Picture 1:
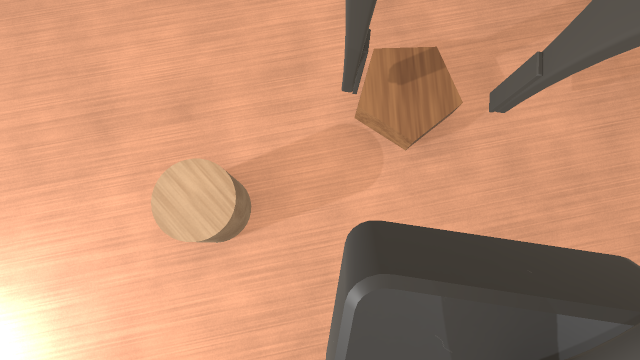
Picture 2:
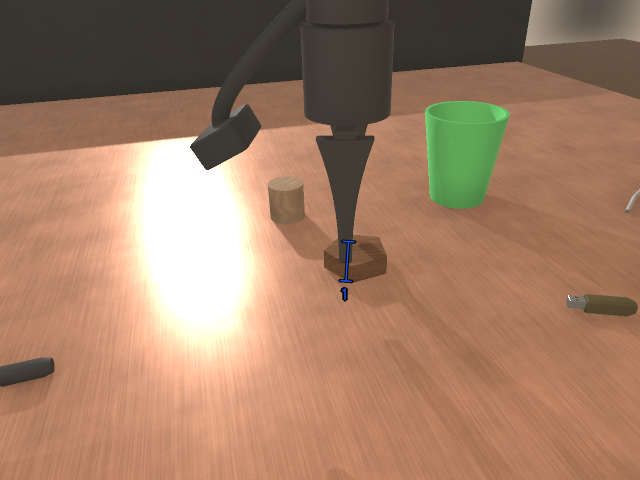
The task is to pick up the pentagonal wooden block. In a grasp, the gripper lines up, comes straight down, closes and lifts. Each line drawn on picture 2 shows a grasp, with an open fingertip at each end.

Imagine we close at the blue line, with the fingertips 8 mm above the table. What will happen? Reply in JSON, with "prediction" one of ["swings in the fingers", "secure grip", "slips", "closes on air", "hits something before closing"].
{"prediction": "secure grip"}
